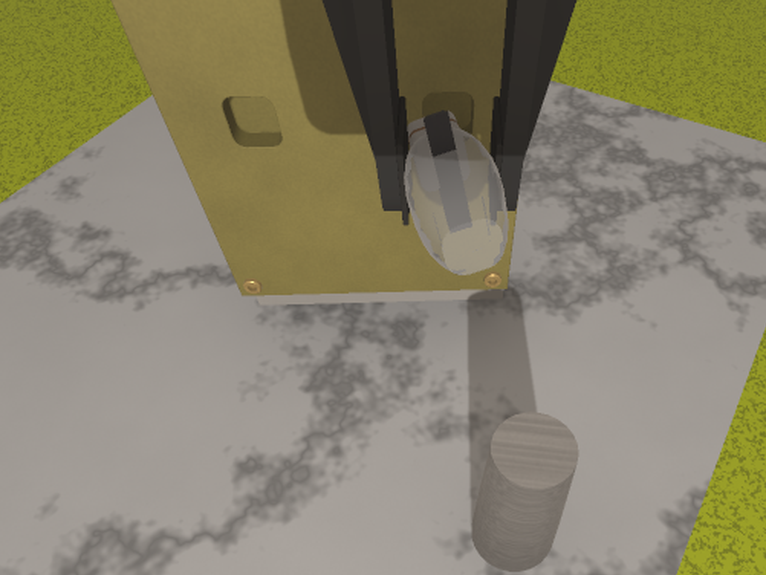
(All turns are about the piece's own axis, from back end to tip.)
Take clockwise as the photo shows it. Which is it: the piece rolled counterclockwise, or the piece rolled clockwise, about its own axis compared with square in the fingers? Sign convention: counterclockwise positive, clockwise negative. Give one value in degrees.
13

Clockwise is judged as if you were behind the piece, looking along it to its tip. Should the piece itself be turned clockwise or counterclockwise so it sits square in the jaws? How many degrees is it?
Clockwise, 13°
